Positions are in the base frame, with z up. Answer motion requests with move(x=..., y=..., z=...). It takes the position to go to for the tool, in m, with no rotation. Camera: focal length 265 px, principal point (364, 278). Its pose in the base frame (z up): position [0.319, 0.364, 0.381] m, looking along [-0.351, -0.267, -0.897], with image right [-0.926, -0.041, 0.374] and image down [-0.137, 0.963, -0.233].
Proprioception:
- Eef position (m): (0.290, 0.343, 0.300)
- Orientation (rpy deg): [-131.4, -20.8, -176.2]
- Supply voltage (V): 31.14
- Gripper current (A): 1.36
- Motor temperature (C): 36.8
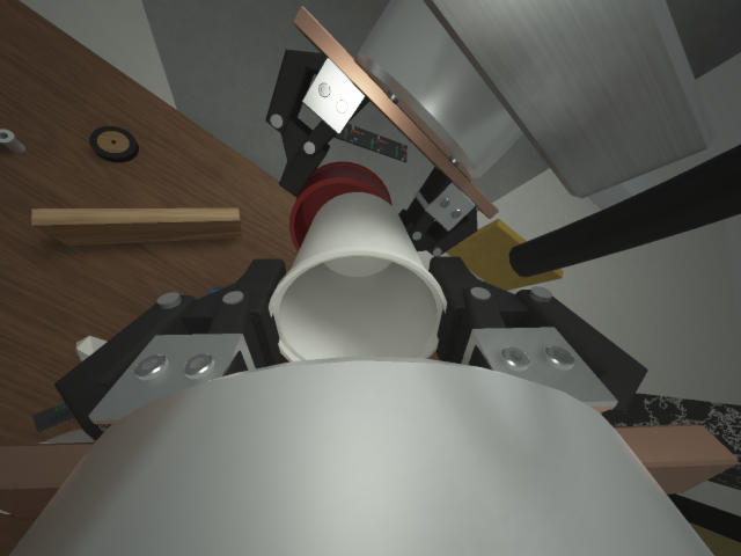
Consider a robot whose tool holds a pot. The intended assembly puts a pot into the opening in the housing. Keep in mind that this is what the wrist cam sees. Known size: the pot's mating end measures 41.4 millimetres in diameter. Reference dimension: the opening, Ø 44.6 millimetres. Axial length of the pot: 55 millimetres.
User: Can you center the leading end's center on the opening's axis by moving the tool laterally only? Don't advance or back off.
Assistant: move(x=0.296, y=0.343, z=0.298)
